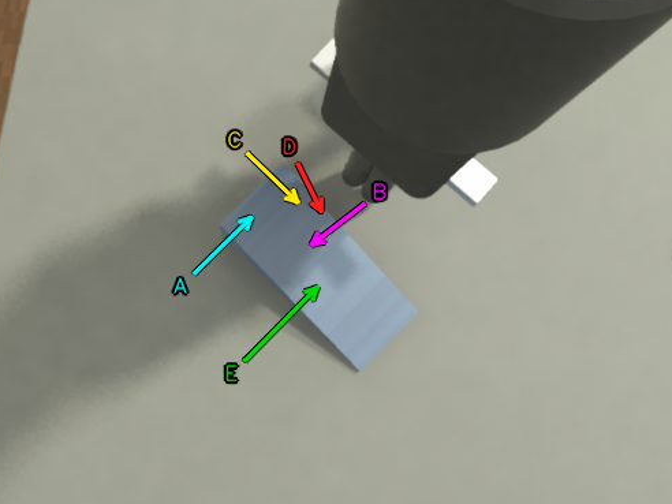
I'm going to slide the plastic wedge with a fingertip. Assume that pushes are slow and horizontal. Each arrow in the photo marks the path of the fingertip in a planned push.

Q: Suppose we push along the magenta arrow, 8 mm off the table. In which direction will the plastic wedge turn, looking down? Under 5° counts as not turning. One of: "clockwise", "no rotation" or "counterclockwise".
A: no rotation
